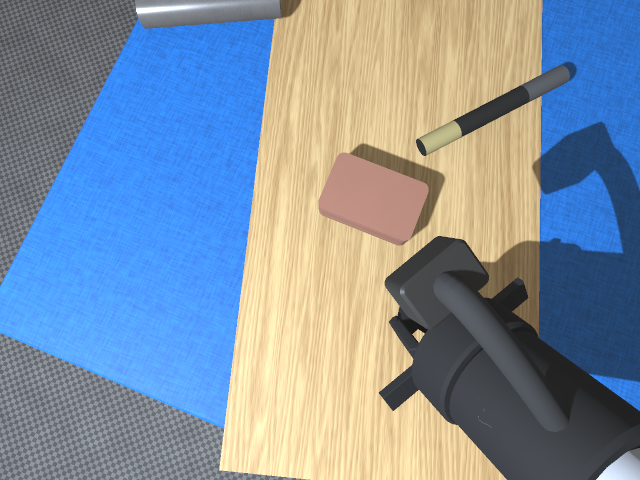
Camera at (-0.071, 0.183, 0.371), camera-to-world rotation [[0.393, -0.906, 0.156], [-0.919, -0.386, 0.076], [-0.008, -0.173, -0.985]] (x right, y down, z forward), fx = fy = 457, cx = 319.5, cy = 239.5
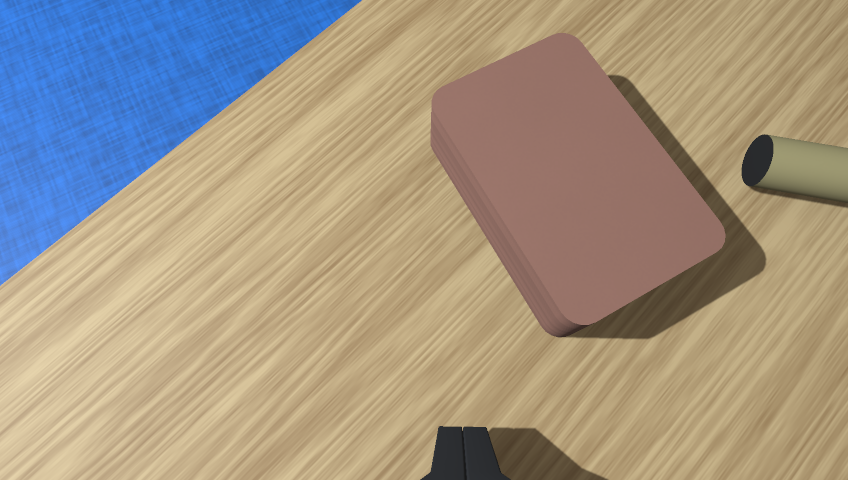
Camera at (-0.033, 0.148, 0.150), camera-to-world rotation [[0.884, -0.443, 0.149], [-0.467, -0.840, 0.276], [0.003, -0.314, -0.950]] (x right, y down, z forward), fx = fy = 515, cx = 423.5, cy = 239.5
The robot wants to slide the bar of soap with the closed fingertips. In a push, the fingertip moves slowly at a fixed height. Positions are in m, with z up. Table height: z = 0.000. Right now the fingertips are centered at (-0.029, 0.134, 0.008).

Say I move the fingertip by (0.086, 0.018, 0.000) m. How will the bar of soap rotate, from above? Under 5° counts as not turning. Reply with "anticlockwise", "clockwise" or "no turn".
anticlockwise

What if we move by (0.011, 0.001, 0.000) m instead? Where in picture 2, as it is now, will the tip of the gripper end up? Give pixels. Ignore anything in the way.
(495, 430)

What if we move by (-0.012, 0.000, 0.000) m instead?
(419, 477)

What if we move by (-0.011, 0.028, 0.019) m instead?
(365, 367)

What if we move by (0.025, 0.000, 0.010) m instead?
(552, 406)
